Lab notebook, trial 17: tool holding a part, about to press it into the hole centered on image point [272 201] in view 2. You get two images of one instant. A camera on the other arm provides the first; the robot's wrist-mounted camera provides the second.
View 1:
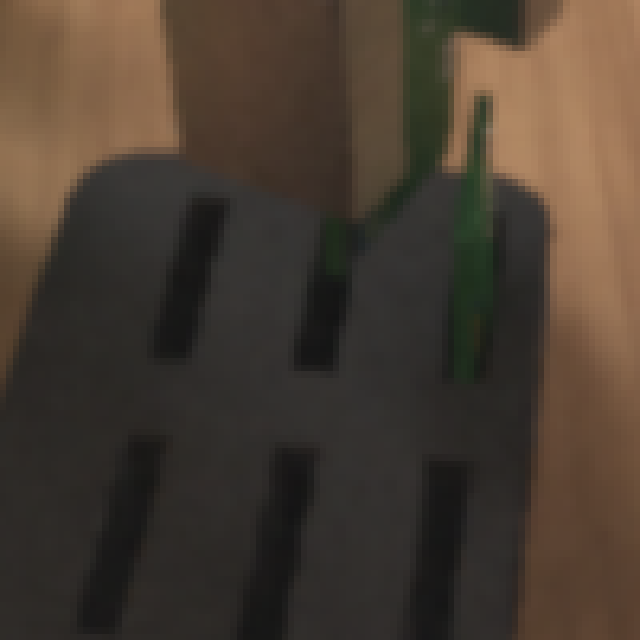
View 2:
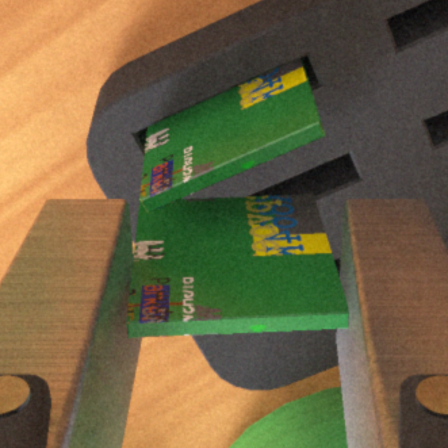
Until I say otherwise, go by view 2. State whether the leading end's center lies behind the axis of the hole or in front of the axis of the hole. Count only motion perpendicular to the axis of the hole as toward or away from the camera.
In front
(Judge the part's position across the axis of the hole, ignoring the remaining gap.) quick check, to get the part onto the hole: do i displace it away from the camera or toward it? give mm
away from the camera, 4 mm
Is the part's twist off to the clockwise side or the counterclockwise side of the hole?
clockwise
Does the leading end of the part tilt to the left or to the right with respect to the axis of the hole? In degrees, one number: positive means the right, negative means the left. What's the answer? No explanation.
-1
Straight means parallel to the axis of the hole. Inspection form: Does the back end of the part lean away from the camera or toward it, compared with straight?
The back end leans 3° toward the camera.
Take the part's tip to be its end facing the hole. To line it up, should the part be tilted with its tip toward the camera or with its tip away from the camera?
Tilt it 3° with its tip toward the camera.
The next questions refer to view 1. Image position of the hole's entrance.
[331, 285]
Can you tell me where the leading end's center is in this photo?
[390, 210]
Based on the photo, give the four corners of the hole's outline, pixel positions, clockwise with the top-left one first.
[327, 206], [366, 209], [334, 370], [293, 367]
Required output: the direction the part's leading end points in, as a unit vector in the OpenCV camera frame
[-0.03, 0.77, 0.64]
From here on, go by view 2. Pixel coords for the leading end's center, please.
[227, 203]
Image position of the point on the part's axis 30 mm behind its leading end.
[238, 316]
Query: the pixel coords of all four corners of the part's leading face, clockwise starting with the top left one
[139, 199], [313, 193], [313, 207], [140, 213]
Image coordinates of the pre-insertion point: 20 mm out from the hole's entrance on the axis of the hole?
[284, 272]
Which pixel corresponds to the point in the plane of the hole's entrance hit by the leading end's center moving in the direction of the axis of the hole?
[225, 179]
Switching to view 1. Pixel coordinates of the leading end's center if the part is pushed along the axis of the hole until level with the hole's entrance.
[391, 260]
